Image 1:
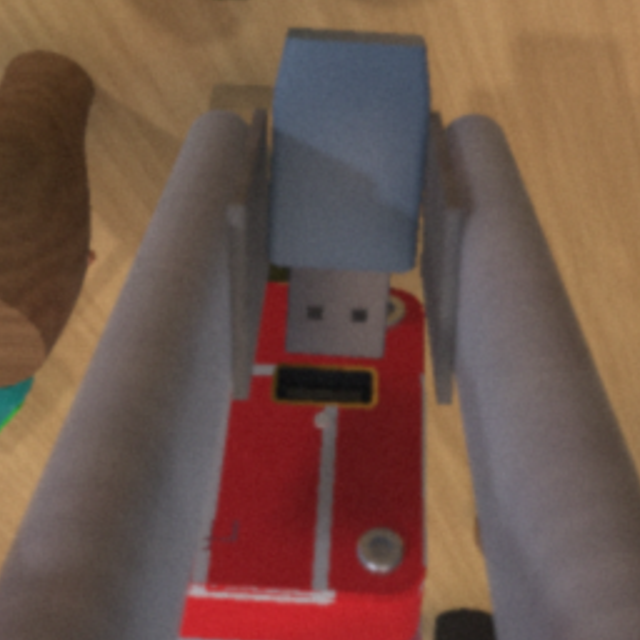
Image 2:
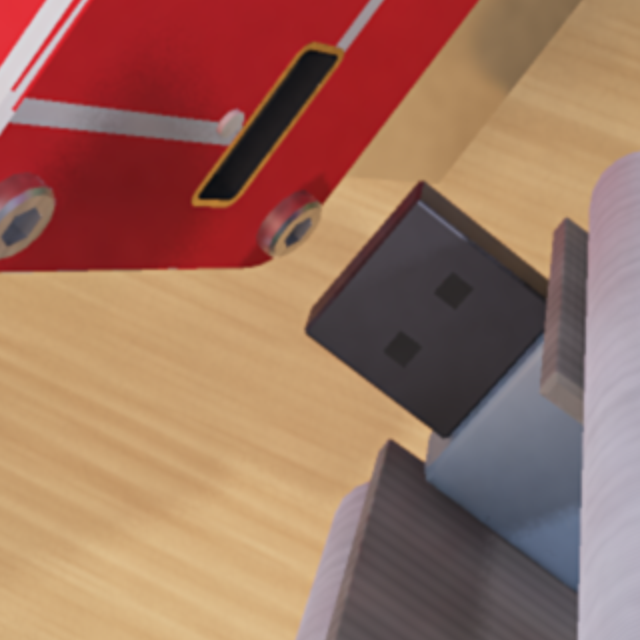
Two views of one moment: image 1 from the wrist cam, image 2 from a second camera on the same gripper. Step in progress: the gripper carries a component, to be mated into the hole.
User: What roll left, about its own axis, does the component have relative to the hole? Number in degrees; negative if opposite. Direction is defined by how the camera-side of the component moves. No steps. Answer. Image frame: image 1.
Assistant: -2

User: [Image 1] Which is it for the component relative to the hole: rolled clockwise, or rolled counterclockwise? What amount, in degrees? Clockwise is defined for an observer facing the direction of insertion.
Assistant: 2° counterclockwise

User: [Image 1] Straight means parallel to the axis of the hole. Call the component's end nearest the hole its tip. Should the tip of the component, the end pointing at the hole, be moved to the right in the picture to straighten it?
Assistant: Yes

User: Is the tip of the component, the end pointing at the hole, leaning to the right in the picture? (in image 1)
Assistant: No

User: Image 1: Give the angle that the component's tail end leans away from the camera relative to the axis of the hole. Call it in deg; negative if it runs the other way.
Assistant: 26

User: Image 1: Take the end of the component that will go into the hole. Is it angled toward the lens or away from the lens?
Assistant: Toward the lens

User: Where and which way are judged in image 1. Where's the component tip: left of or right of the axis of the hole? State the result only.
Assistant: right

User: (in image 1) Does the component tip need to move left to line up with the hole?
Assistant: yes

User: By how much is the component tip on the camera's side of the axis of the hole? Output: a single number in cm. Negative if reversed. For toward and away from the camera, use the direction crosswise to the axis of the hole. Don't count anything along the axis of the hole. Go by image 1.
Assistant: 0.24

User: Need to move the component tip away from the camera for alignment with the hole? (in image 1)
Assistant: yes
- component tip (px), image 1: [334, 348]
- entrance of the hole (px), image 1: [324, 385]
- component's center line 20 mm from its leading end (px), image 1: [344, 195]
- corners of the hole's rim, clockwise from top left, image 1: [277, 366], [373, 371], [372, 405], [274, 400]
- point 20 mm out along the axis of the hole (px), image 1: [324, 289]
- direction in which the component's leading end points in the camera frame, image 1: [-0.06, 0.95, 0.32]
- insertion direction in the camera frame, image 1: [0.01, 0.71, 0.71]
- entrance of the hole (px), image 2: [268, 126]
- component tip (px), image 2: [361, 254]
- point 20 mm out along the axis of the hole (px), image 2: [478, 324]
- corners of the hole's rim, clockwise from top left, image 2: [305, 47], [341, 55], [232, 200], [194, 198]
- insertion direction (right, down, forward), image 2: [-0.71, -0.67, 0.21]
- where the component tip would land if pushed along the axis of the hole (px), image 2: [239, 139]
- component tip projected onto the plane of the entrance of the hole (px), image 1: [333, 401]

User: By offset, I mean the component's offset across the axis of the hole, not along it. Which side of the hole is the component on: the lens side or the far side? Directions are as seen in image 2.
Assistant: the lens side

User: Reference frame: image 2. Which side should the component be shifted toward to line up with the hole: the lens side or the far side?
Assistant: the far side
